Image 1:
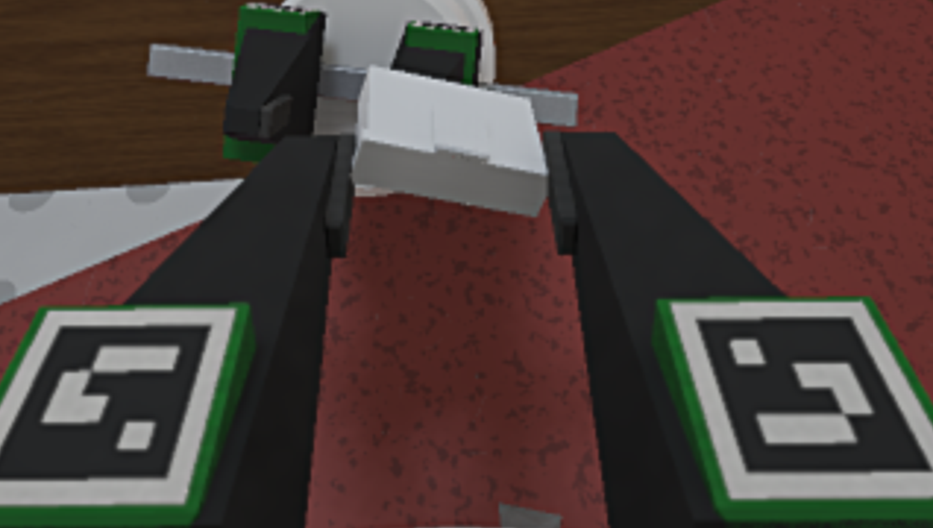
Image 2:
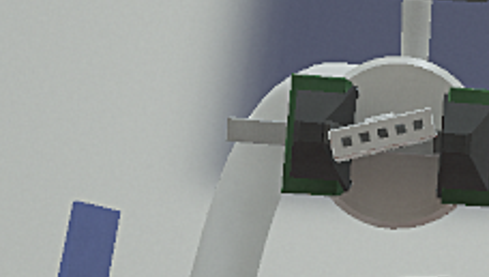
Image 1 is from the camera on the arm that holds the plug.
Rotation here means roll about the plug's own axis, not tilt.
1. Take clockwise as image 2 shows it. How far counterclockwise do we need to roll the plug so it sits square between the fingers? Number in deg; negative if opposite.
-18
